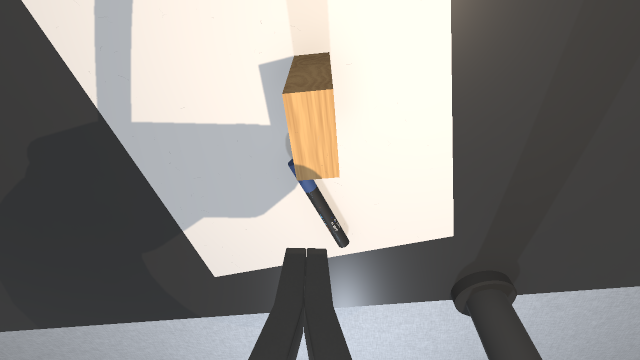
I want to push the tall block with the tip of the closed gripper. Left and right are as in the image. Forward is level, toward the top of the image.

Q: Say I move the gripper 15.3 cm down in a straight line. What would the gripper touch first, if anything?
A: The tall block
